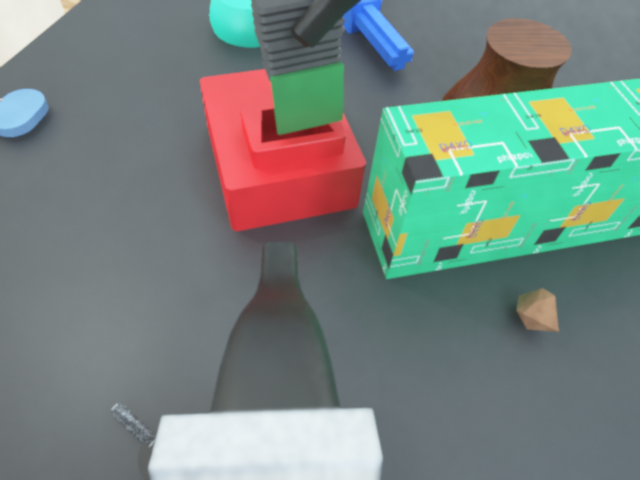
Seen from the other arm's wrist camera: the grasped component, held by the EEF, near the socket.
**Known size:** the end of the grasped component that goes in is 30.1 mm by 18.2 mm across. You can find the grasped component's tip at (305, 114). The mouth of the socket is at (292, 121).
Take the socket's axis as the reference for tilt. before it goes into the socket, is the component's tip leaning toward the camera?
no

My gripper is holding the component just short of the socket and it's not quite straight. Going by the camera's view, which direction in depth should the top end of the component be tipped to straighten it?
Away from the camera

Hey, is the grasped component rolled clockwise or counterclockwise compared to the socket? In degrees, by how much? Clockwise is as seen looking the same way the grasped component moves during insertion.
0°

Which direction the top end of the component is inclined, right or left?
It is inclined to the left.

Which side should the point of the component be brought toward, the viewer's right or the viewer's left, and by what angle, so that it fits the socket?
The viewer's left, 5°
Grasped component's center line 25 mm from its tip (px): (302, 68)
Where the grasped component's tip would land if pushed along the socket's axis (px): (305, 118)
